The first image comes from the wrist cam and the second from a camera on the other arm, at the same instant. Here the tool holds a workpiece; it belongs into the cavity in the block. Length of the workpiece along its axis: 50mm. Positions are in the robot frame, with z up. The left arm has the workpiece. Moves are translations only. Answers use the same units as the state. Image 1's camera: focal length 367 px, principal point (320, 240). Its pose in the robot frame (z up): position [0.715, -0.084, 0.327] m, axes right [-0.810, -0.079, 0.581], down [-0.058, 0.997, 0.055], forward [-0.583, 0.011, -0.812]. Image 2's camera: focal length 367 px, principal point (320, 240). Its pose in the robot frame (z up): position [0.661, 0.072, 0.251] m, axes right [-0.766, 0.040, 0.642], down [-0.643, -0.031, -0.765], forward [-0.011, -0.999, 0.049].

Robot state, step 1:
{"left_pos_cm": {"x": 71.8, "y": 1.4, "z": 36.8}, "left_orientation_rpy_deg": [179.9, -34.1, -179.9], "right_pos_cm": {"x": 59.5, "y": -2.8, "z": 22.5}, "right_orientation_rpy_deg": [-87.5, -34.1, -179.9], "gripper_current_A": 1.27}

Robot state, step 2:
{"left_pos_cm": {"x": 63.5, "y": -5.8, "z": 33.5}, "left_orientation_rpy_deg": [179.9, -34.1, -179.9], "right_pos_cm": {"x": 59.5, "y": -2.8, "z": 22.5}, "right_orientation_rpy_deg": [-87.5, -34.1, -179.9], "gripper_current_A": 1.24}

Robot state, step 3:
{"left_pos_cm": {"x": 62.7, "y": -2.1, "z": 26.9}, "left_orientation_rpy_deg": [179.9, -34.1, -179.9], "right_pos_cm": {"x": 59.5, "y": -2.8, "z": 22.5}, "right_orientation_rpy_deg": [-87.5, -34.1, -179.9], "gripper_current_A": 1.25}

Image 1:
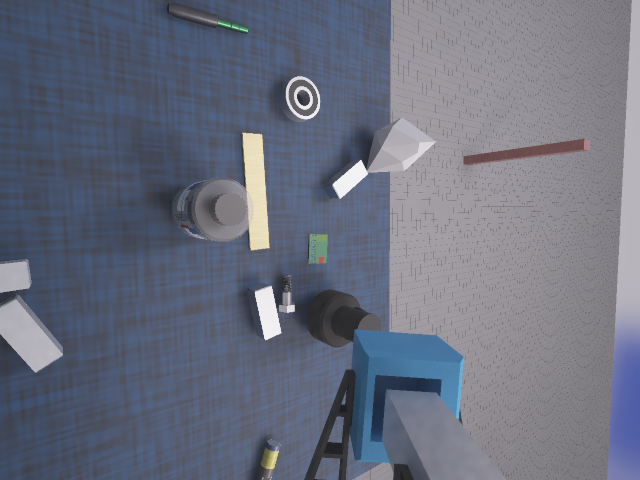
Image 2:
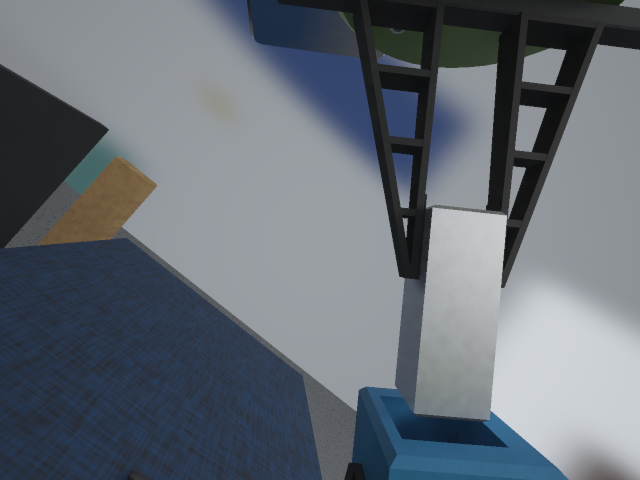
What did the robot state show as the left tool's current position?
{"x": 62.7, "y": -2.1, "z": 26.9}
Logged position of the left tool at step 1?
{"x": 71.8, "y": 1.4, "z": 36.8}
